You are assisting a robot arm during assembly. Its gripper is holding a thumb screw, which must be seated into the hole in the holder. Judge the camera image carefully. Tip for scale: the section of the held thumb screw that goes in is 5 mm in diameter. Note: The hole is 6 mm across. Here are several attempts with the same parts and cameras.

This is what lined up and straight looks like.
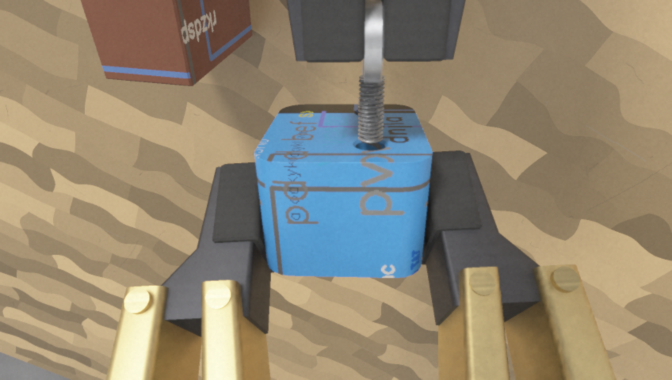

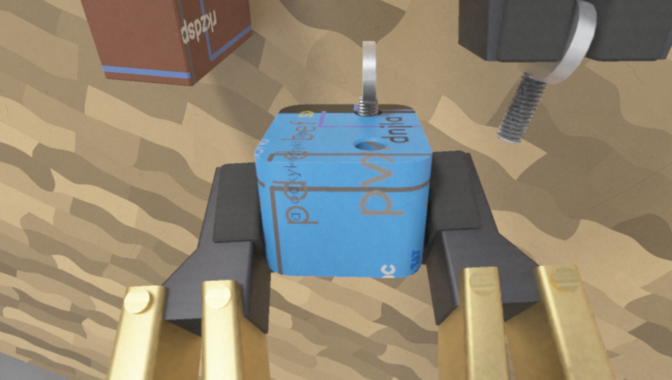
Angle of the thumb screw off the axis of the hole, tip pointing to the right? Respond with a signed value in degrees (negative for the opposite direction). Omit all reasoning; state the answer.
-14
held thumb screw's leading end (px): (507, 139)
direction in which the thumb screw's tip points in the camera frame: [-0.23, 0.86, 0.46]

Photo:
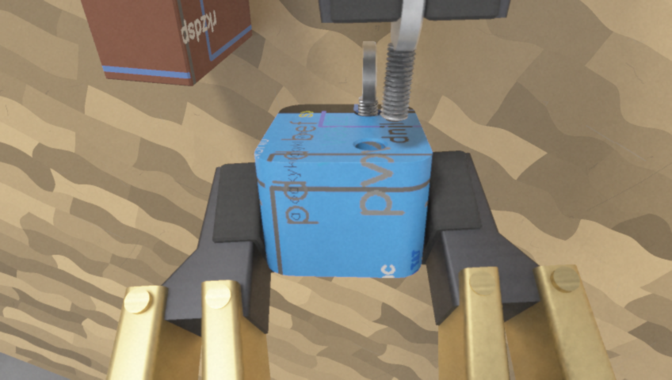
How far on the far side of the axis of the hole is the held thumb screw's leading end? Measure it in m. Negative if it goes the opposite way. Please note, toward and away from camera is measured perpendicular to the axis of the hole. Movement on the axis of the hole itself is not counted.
-0.005
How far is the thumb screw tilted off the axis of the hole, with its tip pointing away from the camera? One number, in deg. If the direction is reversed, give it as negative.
2
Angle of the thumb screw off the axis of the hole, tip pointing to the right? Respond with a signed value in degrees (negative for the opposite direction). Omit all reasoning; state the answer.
-3
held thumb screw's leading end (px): (393, 116)
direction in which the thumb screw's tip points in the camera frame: [-0.04, 0.87, 0.49]

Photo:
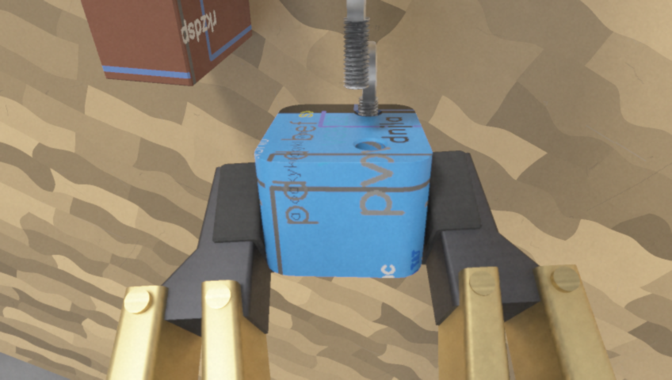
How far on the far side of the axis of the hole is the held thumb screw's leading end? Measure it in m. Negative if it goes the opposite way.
0.002
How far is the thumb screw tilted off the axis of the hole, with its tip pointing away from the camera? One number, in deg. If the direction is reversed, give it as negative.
0
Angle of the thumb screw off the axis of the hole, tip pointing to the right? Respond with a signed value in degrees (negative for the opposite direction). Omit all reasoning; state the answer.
0
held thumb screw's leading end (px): (356, 86)
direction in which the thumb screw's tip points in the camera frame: [0.02, 0.89, 0.46]

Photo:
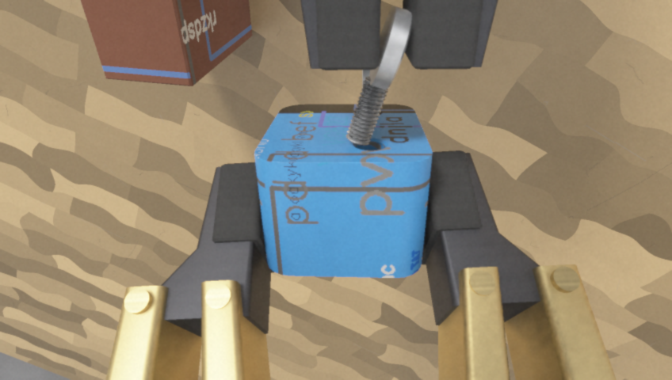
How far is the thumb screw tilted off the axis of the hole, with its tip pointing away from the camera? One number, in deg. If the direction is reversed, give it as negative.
0
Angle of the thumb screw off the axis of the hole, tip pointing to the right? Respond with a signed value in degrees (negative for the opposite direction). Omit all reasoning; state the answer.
-18
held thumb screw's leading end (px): (357, 140)
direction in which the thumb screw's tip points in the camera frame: [-0.29, 0.84, 0.46]

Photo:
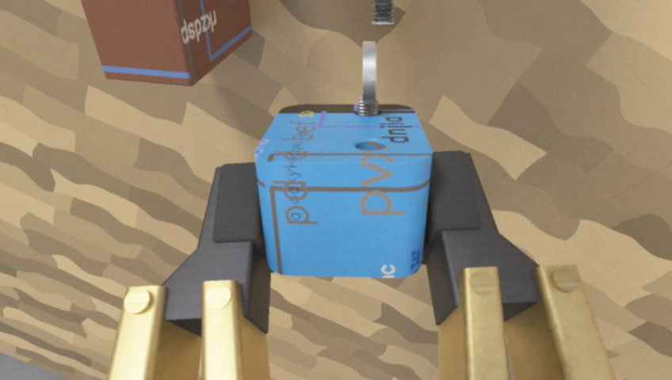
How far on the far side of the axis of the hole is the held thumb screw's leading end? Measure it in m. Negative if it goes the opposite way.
0.016
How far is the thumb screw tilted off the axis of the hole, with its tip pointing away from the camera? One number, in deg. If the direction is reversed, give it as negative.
-1
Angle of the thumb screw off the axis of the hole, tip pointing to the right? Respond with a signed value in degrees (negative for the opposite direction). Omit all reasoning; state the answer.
0
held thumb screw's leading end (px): (382, 23)
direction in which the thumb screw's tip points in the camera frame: [0.01, 0.90, 0.45]

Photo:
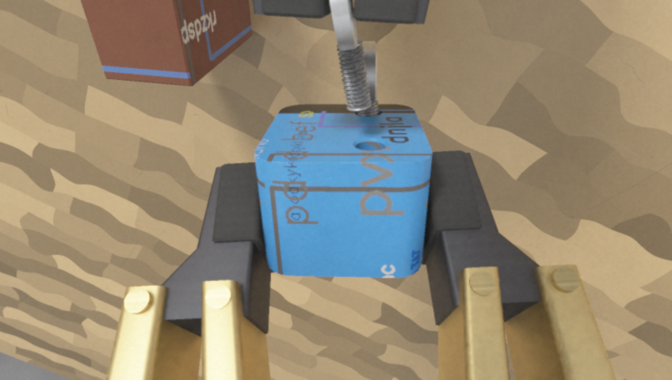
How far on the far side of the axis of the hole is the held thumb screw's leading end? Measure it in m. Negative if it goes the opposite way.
0.002
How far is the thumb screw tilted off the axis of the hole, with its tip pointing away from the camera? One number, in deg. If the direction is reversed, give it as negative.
5
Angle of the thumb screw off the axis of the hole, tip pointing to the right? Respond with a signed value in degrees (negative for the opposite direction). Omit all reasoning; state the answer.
9
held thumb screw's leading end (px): (359, 106)
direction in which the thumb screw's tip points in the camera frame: [0.18, 0.84, 0.51]

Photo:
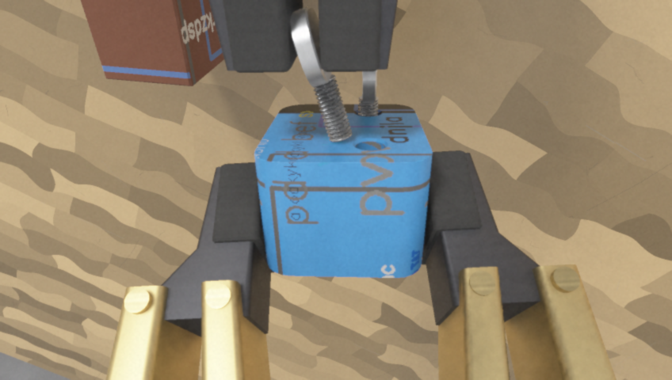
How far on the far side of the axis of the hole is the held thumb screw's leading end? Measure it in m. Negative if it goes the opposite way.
0.002
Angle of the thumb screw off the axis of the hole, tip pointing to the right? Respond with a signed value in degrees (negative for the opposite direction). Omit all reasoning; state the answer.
16
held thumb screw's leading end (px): (341, 137)
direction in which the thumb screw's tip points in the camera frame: [0.29, 0.86, 0.43]
